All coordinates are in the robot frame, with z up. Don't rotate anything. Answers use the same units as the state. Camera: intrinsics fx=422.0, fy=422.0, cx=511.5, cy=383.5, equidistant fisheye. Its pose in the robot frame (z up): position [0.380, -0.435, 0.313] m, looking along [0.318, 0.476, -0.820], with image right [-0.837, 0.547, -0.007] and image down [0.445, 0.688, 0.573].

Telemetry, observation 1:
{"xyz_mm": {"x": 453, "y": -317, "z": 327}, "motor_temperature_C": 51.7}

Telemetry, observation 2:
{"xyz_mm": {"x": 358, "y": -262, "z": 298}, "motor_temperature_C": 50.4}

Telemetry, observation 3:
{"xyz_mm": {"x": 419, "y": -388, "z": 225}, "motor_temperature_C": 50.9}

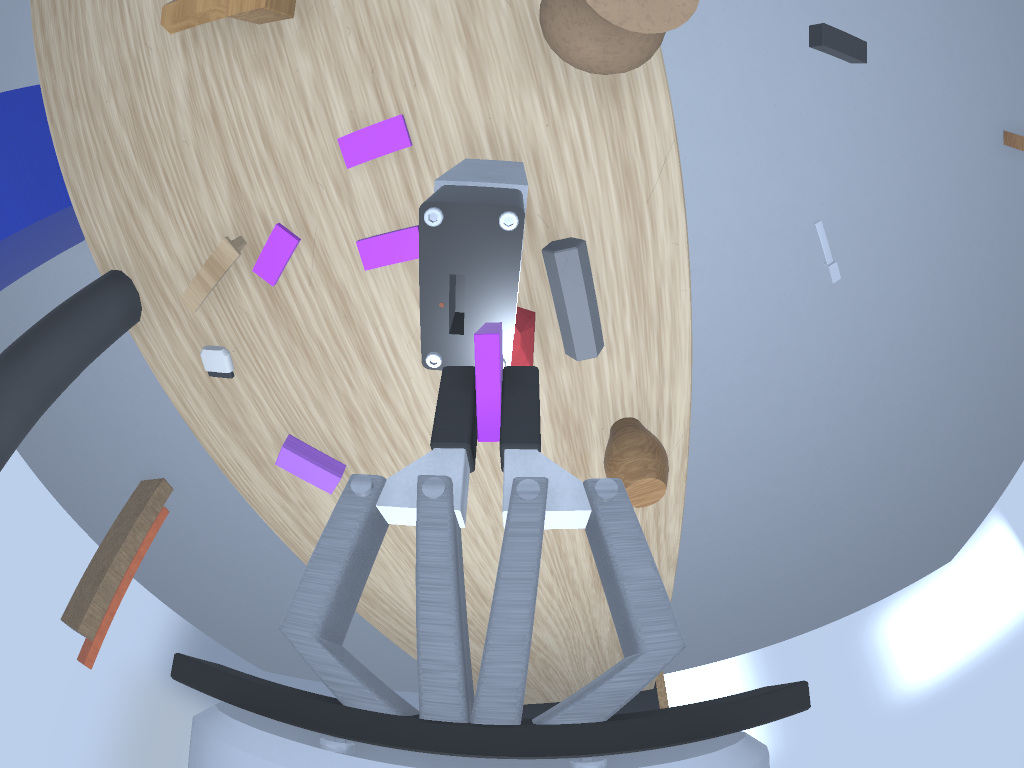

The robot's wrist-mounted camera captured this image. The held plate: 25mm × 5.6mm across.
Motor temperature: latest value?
50.9 C
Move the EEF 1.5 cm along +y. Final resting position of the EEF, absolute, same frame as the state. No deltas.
{"x": 419, "y": -373, "z": 225}
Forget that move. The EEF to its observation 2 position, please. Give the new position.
{"x": 358, "y": -262, "z": 298}
